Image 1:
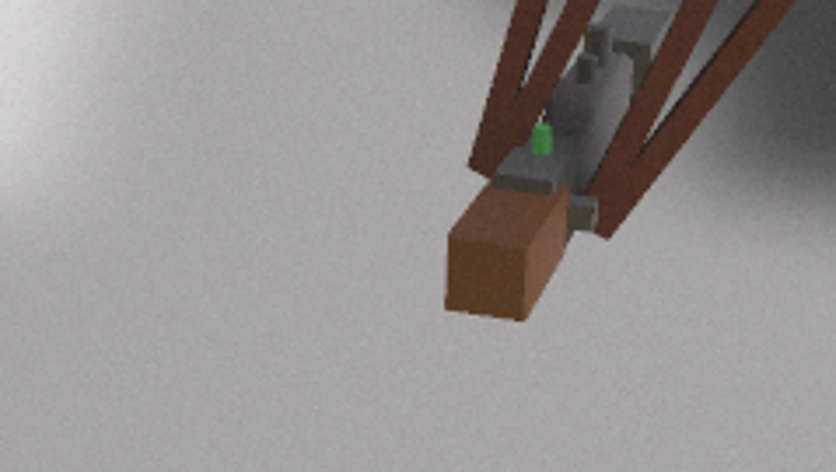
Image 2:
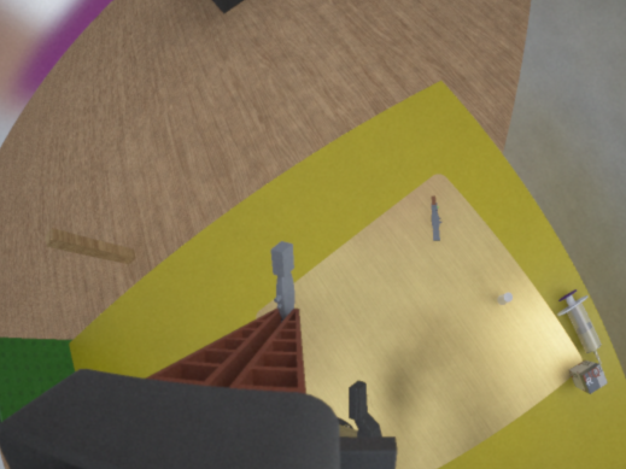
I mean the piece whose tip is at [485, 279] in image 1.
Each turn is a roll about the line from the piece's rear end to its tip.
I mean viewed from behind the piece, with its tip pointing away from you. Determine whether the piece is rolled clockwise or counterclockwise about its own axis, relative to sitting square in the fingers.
clockwise
